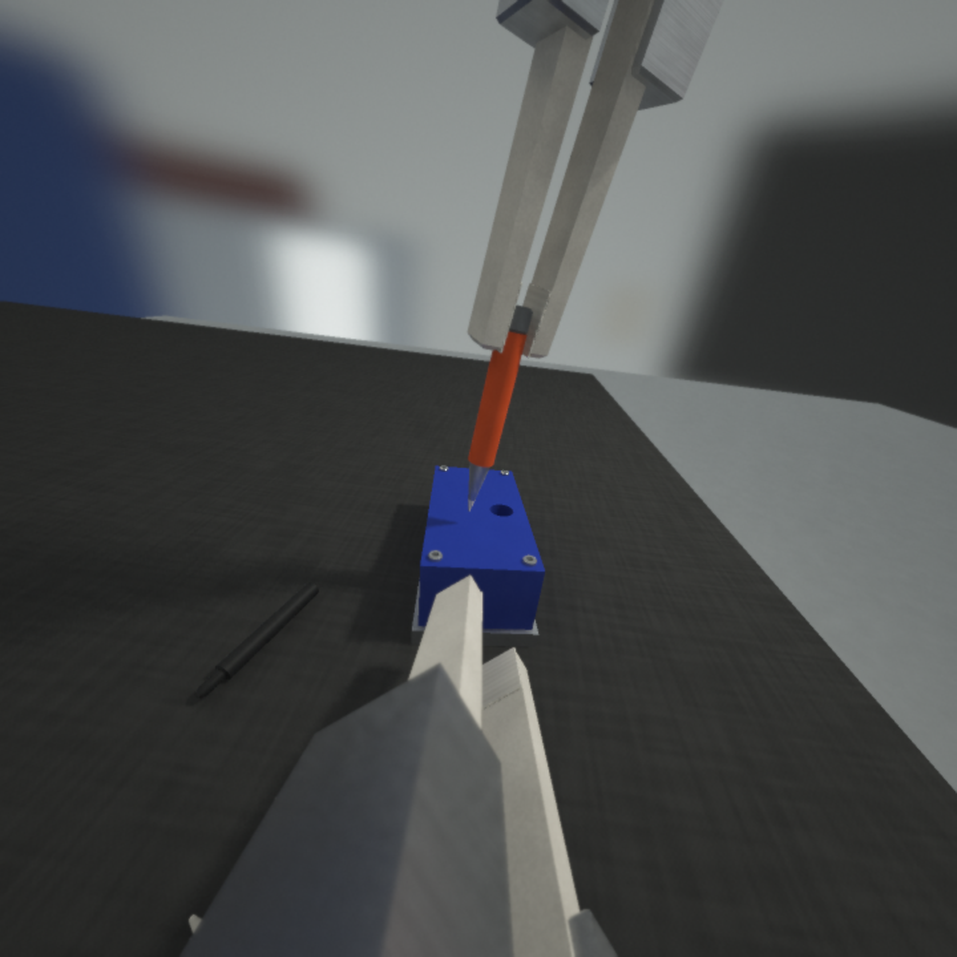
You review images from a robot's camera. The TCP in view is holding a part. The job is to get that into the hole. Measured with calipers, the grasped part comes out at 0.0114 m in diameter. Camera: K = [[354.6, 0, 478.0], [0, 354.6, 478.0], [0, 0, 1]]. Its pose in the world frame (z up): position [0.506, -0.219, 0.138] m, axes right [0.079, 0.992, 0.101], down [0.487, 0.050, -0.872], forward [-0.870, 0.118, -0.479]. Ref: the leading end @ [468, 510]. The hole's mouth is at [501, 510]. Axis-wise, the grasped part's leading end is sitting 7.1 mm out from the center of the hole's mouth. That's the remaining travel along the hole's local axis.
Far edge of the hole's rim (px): [501, 504]
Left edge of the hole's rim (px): [489, 508]
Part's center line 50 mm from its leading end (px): [493, 409]
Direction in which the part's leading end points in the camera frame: [-0.21, 0.87, 0.43]
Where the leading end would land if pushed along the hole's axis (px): [467, 523]
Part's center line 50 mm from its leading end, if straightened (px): [479, 405]
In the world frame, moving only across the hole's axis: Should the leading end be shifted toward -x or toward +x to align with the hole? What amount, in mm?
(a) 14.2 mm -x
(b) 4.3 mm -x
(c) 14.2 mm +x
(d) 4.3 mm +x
a
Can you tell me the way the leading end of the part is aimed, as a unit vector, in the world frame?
[0.03, -0.12, -0.99]
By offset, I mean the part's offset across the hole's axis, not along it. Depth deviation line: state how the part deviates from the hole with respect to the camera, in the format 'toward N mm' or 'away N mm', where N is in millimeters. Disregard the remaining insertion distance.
toward 17.2 mm
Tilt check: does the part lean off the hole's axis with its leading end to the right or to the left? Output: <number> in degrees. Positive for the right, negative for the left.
-7
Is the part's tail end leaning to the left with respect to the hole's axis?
No
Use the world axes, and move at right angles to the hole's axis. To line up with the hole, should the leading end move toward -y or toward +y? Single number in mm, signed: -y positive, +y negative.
-18.8
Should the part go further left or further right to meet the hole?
right
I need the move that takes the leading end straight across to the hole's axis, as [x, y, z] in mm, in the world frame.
[-14.2, 18.8, -1.1]
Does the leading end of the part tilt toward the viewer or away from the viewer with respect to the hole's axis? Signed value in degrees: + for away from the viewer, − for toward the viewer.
1
